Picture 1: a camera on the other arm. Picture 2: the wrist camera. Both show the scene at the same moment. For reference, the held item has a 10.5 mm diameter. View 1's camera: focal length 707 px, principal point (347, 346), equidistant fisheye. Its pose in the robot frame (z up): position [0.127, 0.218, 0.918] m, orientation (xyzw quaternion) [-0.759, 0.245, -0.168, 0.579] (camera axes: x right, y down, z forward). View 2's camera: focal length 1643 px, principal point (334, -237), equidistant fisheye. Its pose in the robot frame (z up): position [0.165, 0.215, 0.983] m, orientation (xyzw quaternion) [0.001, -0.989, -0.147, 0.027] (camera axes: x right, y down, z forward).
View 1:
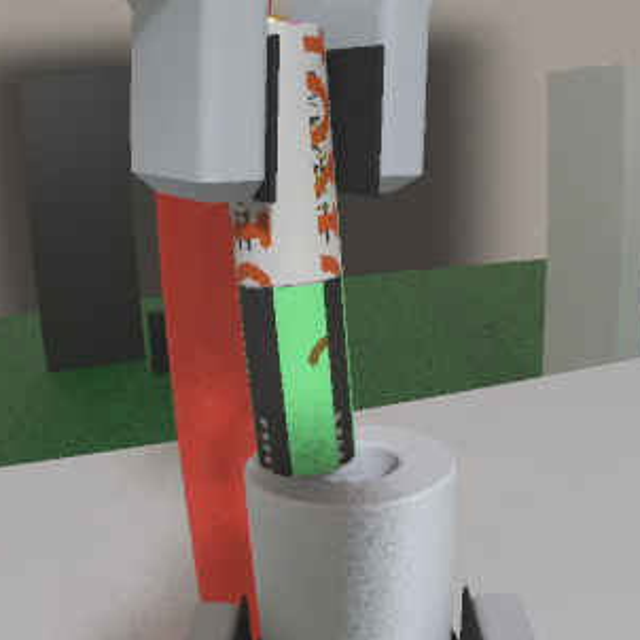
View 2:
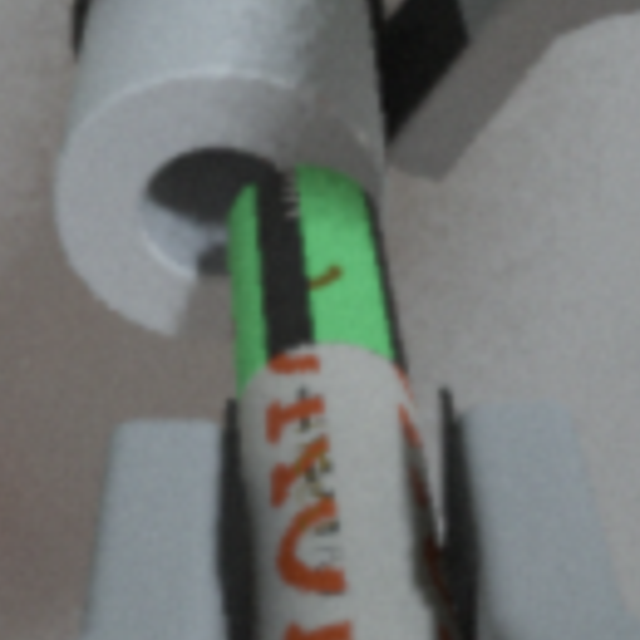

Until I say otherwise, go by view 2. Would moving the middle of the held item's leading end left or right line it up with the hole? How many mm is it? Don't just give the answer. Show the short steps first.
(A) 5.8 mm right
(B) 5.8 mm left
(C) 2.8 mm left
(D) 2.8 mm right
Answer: Leading end at (303, 225), hole at (220, 216)
Gap along the axis ≈ 1.9 mm
Pushed straight in, it lands at (303, 209)
Its miss has a component of 83.2 px right
Scale that way ≈ 14.26 px/mm
Offset = 83.2 / 14.26 = 5.8 mm
Answer: B

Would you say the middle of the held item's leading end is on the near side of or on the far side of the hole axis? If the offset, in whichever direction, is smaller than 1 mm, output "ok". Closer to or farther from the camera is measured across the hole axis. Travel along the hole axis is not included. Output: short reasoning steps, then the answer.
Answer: View 2: leading end at (303, 225), hole at (220, 216)
View 1: leading end at (307, 458), hole at (349, 460)
Let g be the gap along the axis, d the offset away from view 2's camera, and s the offset to the right in view 2
s ≈ 5.8 mm
In view 2 it looks 0.4 mm out along the axis: 0.57 g + 0.82 d - 0.04 s = 0.4
In view 1 it looks 0.3 mm out along the axis: 0.92 g + 0.32 d - 0.21 s = 0.3
Solving: g = 1.8 mm, d = -0.5 mm
Answer: ok

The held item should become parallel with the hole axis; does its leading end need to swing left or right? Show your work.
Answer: Leading end at (303, 225)
30 mm back along its center line: (341, 534)
If it were straight, that would be at (314, 534)
The difference has a component of 26.8 px right
At about 18.5 px/mm, that's 26.8 / 18.5 = 1.4 mm
Its back end leans asin(1.4 / 30) = 3° that way, so its leading end points left
Answer: Right

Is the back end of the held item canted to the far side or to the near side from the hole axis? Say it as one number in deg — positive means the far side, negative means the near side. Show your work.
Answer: Leading end at (303, 225)
30 mm back along its center line: (341, 534)
If it were straight, that would be at (314, 534)
The difference has a component of 0.1 px to the far side
At about 12.44 px/mm, that's 0.1 / 12.44 = 0.0 mm
Its back end leans asin(0.0 / 30) = 0° that way
Answer: 0

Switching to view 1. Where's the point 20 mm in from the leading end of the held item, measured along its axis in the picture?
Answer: (289, 272)

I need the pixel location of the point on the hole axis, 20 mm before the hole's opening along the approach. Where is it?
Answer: (343, 283)

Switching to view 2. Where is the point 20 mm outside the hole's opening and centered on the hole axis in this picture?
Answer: (211, 402)

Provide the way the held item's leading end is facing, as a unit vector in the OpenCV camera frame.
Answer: [-0.08, -0.33, 0.94]

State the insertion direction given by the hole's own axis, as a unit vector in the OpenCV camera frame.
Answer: [-0.03, -0.33, 0.95]

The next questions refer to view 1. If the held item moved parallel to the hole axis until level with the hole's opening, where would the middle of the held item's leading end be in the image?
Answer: (308, 474)
